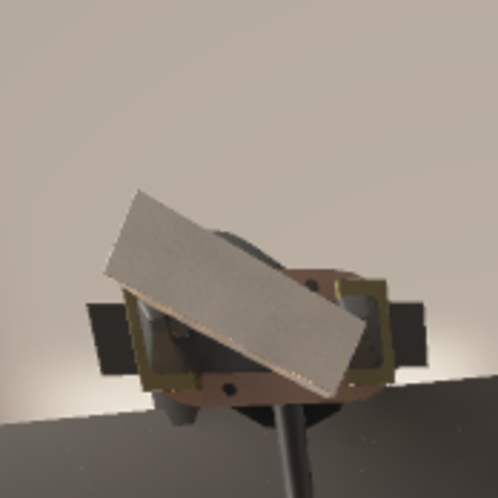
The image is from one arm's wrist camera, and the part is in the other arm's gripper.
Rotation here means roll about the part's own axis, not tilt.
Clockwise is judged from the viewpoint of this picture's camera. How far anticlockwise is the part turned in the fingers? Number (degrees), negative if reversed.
-31

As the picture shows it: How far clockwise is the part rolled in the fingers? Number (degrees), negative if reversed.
31

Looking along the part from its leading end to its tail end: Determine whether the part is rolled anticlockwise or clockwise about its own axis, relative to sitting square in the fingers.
Clockwise
